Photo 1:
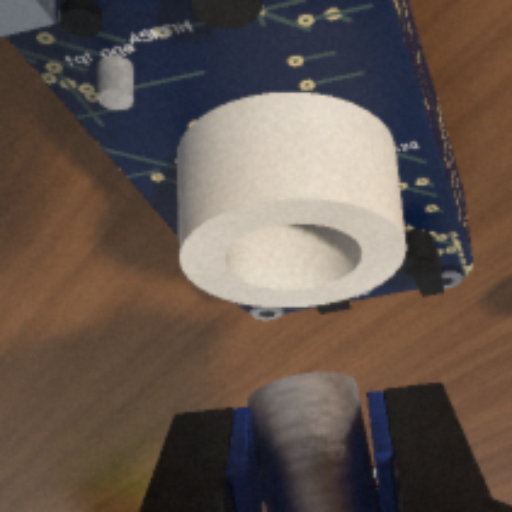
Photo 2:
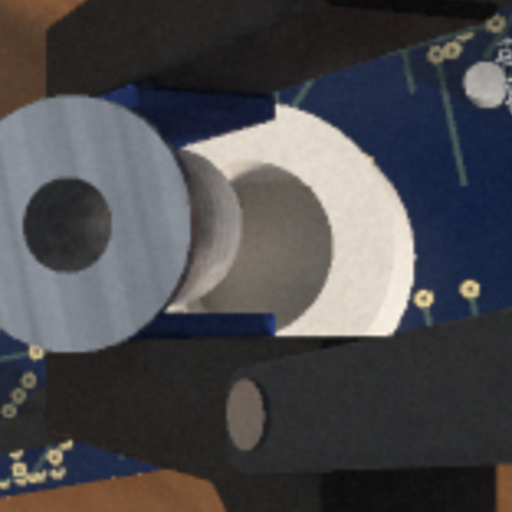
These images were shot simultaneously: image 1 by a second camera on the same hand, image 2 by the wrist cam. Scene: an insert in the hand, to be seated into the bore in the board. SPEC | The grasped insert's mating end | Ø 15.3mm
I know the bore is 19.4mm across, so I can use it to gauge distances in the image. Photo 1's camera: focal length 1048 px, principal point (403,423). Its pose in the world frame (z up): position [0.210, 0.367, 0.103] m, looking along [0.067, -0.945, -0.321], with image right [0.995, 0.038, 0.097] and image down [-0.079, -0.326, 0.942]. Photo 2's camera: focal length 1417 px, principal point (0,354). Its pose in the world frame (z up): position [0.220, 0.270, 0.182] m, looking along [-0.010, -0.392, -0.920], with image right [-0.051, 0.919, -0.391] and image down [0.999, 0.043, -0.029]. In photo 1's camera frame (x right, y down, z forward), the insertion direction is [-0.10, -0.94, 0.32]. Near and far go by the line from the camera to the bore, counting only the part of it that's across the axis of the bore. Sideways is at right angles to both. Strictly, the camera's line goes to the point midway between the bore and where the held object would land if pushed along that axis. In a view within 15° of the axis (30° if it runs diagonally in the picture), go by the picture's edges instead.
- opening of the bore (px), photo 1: (294,258)
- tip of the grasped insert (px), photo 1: (302,393)
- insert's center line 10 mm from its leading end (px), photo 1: (314,461)
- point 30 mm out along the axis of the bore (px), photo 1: (308,460)
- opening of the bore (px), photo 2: (242,250)
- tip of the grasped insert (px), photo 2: (163,226)
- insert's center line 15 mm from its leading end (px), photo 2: (108,225)
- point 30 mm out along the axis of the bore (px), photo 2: (161,217)
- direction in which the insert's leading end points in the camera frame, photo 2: [0.42, -0.08, 0.90]
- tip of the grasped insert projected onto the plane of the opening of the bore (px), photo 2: (214,246)
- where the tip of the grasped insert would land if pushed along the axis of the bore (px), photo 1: (293,268)

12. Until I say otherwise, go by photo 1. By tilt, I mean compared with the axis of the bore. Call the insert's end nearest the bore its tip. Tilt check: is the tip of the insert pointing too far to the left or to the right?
left

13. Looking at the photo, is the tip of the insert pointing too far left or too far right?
It's pointing too far left.

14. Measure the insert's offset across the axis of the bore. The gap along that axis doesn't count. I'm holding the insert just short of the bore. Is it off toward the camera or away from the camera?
It's off away from the camera.

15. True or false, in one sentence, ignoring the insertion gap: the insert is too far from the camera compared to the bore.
True, it is too far from the camera.

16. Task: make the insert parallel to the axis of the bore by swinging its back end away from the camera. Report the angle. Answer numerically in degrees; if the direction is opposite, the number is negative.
-2
